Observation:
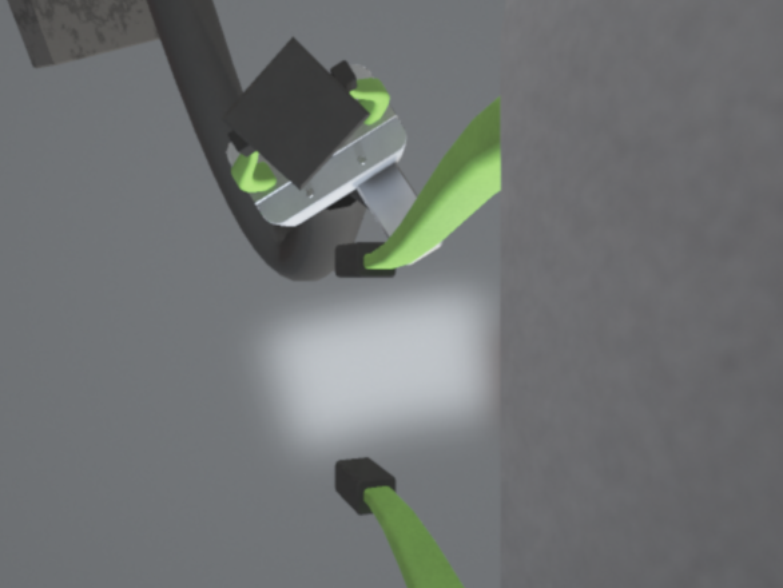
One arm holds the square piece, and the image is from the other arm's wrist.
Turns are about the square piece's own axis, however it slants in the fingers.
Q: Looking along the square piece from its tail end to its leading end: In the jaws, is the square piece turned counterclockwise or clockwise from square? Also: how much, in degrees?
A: Clockwise, 15°
